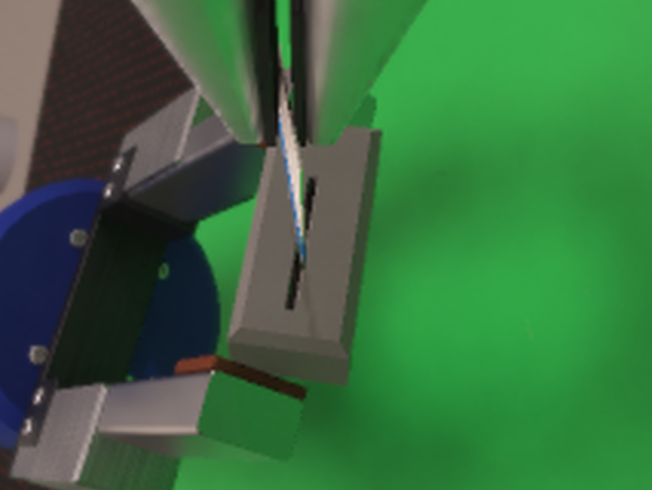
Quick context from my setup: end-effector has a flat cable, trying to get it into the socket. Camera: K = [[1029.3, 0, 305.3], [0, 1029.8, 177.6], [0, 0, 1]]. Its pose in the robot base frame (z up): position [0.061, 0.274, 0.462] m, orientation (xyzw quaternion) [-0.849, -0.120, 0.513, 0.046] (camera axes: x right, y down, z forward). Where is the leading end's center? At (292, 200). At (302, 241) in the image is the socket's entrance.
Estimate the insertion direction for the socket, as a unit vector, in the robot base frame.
[-0.68, -0.52, -0.52]
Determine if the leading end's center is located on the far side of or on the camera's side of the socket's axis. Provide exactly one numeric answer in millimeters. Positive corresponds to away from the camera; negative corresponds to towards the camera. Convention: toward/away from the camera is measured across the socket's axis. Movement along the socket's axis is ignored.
1.7
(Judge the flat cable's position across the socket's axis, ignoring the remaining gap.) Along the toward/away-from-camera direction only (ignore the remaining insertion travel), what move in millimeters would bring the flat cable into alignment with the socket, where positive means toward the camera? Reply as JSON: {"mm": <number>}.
{"mm": 1.7}
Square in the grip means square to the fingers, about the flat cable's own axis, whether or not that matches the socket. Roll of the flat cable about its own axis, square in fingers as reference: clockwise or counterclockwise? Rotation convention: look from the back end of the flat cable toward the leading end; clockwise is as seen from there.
Counterclockwise
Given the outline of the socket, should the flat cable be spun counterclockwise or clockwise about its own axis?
Clockwise
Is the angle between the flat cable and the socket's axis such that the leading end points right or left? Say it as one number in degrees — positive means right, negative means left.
0
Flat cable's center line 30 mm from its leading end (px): (287, 104)
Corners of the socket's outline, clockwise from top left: (309, 177), (317, 178), (294, 309), (285, 308)
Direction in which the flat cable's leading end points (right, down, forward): [0.01, 0.48, 0.88]
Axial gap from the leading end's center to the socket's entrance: 11.9 mm
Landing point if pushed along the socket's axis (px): (293, 232)
